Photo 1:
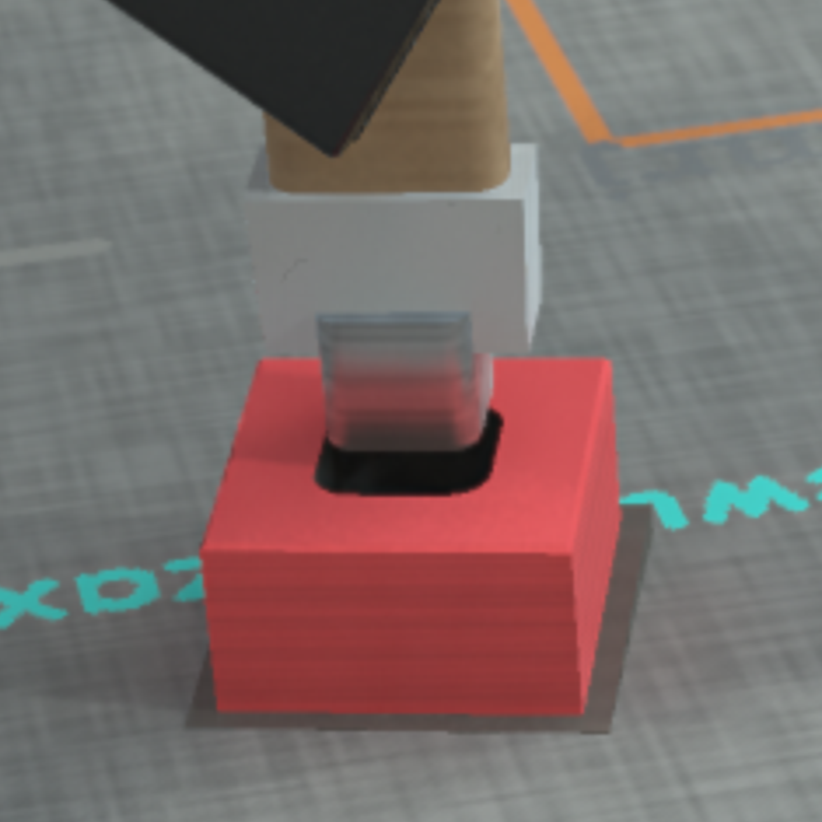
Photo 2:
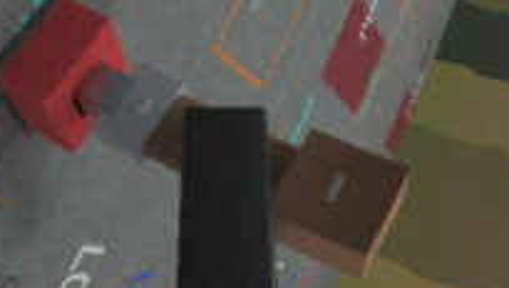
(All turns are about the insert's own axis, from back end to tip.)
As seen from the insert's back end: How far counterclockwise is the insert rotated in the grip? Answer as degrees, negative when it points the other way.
15.7
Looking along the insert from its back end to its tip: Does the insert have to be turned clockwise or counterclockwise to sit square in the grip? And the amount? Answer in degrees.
15.7° clockwise
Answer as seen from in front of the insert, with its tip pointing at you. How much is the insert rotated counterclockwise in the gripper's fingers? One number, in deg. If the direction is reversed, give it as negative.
-15.7
